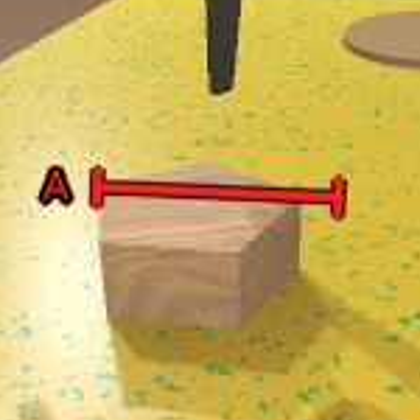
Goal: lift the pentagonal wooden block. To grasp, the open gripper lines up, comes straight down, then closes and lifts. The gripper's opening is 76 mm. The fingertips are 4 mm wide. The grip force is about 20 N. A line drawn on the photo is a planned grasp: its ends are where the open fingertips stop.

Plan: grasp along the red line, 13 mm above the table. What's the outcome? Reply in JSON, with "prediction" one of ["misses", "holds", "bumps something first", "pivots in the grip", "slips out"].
{"prediction": "slips out"}
